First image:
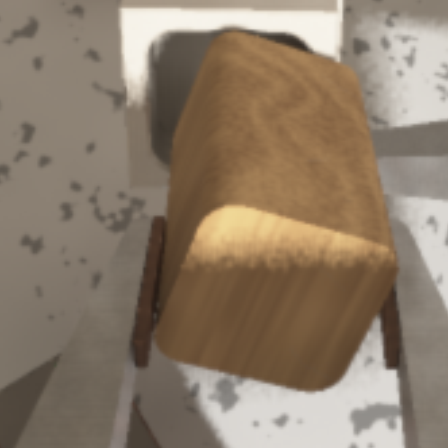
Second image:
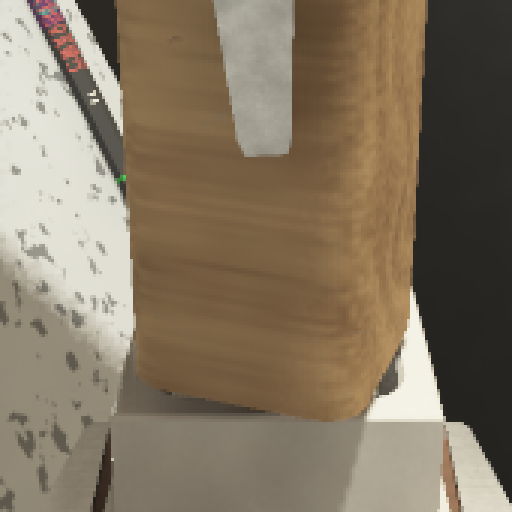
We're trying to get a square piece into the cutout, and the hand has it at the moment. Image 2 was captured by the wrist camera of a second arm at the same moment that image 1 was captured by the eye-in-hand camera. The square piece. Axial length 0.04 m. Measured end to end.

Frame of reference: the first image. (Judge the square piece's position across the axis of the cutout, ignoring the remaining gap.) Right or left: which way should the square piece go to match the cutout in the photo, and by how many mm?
Left, 5.4 mm
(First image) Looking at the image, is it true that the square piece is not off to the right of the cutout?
No
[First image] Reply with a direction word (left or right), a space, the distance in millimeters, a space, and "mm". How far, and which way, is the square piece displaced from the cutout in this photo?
right 5.4 mm
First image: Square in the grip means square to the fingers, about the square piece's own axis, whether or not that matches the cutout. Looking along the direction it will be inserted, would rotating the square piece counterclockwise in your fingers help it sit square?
Yes
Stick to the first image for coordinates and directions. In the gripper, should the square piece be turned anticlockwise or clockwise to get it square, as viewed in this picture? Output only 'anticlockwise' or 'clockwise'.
anticlockwise
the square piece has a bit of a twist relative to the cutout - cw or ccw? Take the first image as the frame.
cw
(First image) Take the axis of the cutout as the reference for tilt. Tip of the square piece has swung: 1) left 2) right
1
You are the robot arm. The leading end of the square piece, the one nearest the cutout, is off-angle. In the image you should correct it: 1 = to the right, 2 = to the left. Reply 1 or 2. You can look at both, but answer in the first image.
1
